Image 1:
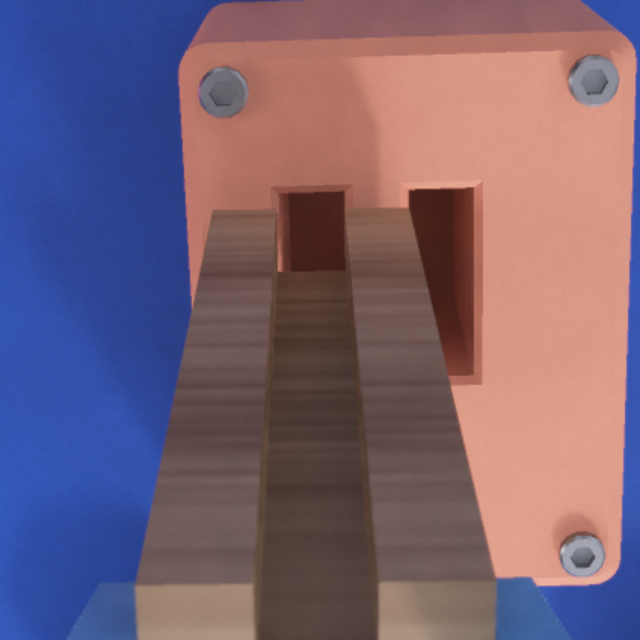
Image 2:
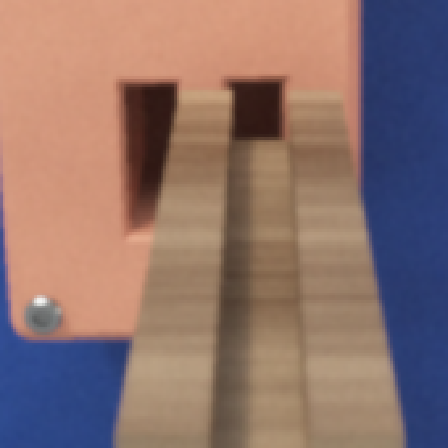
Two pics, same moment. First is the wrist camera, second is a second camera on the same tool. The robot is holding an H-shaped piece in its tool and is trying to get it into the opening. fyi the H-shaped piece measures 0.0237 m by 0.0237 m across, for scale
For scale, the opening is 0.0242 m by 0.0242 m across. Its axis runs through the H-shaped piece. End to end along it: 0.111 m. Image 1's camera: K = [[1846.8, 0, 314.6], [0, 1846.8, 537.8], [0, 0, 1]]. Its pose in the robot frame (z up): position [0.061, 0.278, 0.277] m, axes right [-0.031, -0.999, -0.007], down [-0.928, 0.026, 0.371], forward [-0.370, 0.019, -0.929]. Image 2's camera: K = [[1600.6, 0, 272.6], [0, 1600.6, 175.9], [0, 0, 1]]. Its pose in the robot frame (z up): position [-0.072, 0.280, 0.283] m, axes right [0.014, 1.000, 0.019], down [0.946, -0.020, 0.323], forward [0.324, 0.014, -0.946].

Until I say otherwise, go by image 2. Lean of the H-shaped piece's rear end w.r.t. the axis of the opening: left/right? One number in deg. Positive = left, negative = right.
1

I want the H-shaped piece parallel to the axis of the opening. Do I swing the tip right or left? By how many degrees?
left, 1°

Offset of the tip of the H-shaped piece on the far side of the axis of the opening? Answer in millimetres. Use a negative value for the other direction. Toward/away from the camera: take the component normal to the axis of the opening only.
-0.9

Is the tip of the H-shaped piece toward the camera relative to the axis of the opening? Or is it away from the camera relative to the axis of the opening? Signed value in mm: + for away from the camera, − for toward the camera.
-0.9

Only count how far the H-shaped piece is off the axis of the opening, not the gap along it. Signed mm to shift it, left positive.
8.3 mm

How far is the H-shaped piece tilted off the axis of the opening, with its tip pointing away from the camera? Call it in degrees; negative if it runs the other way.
1

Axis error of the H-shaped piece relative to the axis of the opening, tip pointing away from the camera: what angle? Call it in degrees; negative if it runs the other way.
1
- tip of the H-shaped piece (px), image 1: (312, 304)
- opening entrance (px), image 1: (378, 287)
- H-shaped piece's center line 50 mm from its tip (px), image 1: (313, 441)
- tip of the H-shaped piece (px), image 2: (260, 166)
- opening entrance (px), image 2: (205, 160)
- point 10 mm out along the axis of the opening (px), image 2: (204, 182)
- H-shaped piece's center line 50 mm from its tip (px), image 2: (260, 291)
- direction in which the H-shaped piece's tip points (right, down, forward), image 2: [-0.01, -0.31, 0.95]
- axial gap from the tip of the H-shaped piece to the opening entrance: 5.0 mm
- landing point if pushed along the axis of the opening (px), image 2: (259, 156)
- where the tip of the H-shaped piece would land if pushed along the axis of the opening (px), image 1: (312, 294)

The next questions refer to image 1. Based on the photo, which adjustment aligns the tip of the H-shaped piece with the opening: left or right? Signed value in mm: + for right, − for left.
8.3
